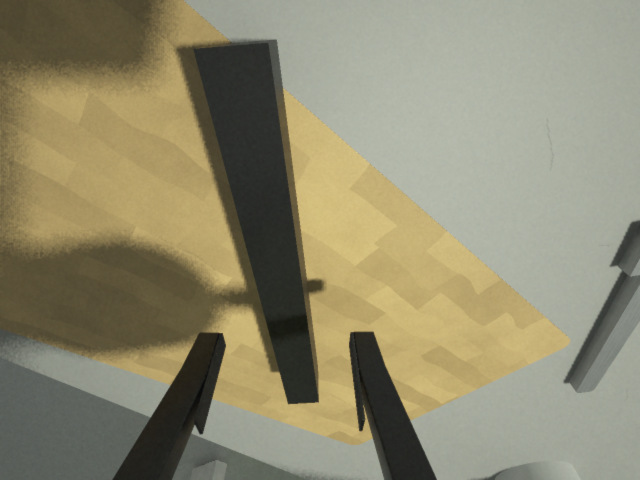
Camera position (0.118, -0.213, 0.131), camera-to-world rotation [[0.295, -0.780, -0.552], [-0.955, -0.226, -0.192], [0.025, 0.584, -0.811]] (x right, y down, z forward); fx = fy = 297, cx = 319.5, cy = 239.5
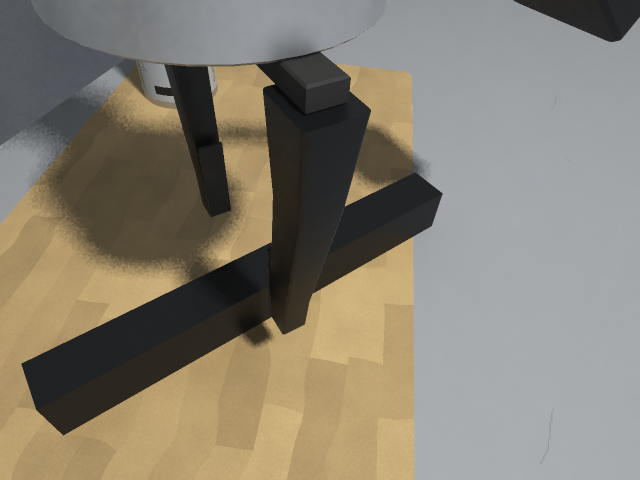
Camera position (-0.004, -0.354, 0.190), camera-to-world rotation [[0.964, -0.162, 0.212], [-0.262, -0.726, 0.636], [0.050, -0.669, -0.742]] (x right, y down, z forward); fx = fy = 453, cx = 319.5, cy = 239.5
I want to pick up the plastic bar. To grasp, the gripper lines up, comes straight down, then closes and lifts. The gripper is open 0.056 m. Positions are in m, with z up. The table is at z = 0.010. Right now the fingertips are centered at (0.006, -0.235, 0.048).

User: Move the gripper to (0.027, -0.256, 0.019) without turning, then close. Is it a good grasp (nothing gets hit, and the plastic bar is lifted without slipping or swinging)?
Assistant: No

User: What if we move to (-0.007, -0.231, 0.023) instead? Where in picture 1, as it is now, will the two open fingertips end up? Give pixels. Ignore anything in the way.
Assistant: (226, 313) and (330, 312)

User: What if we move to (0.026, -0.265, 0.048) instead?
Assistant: (302, 322) and (431, 321)
